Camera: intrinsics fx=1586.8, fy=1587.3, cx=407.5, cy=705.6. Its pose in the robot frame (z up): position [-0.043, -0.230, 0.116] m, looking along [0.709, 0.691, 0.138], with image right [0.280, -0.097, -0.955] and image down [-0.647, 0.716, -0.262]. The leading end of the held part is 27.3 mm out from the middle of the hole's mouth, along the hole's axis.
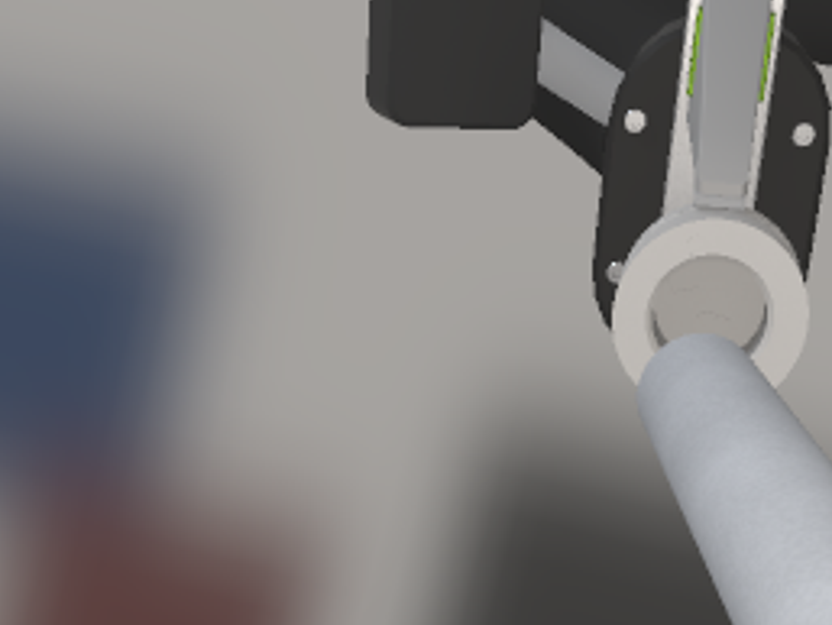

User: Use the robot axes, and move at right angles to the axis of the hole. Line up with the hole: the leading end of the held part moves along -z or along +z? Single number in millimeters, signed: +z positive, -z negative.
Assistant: -0.1
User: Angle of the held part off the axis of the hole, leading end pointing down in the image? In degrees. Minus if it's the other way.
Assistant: -0.8
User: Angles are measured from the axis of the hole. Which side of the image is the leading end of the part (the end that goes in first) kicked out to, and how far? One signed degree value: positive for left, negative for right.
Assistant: 9.2°
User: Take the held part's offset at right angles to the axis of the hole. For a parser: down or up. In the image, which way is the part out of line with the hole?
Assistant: down
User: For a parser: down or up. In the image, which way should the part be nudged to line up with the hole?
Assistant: up
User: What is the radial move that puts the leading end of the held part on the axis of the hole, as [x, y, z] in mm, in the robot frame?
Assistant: [1.8, -5.7, -0.1]
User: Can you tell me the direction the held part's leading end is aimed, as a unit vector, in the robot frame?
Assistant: [0.92, 0.31, 0.23]
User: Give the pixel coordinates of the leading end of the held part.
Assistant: (697, 394)
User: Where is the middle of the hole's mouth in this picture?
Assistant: (709, 319)
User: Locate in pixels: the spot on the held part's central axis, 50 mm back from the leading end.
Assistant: (761, 500)
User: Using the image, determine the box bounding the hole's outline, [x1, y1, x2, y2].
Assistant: [651, 261, 767, 376]
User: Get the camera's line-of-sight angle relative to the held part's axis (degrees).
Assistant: 17.3 degrees
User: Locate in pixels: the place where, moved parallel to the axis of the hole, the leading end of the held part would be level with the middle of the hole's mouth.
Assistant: (699, 354)
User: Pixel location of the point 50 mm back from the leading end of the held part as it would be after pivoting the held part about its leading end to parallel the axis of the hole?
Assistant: (695, 492)
